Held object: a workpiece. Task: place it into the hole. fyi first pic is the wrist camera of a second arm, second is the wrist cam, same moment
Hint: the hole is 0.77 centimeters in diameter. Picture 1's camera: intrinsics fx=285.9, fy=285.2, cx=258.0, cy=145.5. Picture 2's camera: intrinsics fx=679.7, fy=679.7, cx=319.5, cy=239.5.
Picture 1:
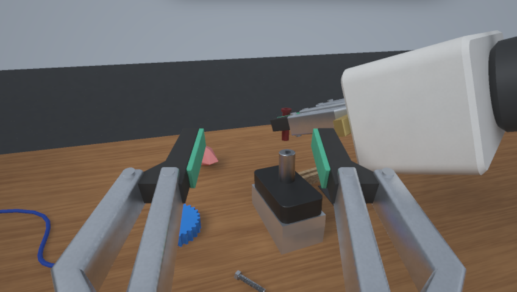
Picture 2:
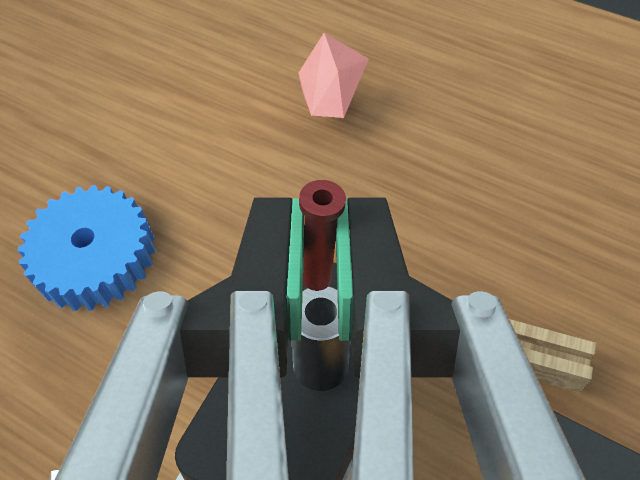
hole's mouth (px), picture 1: [287, 152]
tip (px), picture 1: [285, 139]
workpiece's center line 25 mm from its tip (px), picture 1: [286, 112]
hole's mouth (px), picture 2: [320, 311]
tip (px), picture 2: [316, 278]
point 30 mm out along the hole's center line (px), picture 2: [321, 235]
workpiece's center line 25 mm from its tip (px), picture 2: [321, 207]
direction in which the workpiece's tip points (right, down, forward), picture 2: [-0.04, 0.59, 0.81]
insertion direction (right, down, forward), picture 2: [0.00, 0.59, 0.81]
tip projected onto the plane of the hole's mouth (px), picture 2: [317, 305]
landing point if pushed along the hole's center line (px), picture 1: [285, 152]

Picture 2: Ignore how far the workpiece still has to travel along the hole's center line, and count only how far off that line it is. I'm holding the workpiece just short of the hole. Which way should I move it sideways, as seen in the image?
Right.

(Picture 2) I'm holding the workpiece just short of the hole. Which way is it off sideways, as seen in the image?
Left.

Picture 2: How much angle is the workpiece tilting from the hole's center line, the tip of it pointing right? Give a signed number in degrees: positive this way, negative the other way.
-2

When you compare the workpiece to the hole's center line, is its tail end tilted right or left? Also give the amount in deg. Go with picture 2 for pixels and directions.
right, 2°

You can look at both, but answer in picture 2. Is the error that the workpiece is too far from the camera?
Yes

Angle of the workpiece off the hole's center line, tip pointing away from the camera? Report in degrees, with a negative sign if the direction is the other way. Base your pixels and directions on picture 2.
0

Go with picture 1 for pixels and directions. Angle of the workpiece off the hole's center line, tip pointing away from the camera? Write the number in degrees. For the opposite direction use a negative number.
-2

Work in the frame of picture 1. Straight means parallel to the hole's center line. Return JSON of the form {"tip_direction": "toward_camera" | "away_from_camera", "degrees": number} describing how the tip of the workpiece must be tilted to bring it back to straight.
{"tip_direction": "away_from_camera", "degrees": 2}

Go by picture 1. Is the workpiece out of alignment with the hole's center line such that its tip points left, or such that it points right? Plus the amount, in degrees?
left, 2°
